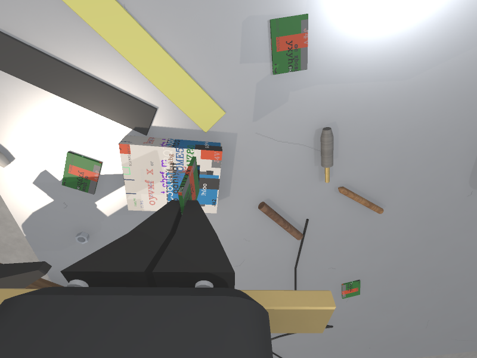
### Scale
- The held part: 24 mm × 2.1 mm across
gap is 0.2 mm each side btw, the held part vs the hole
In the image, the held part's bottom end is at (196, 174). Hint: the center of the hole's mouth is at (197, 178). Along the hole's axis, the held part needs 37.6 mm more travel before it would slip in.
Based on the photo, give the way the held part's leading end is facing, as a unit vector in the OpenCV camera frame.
[0.05, -0.59, 0.81]
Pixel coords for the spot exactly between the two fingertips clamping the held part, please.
(185, 204)
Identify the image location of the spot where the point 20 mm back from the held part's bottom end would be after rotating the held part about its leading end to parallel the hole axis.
(194, 193)
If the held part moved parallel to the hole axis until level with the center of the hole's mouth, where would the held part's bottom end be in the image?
(199, 148)
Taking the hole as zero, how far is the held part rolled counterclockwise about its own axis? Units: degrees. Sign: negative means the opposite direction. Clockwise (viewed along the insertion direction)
6
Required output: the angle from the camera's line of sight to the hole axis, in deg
31 degrees
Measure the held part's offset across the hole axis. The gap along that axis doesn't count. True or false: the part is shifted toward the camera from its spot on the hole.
True
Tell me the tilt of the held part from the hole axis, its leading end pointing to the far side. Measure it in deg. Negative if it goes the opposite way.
-6
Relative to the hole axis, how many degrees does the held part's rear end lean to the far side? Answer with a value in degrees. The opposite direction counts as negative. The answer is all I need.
6
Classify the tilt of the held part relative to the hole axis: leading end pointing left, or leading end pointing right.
right
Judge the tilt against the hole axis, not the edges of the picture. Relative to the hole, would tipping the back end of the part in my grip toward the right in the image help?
Yes
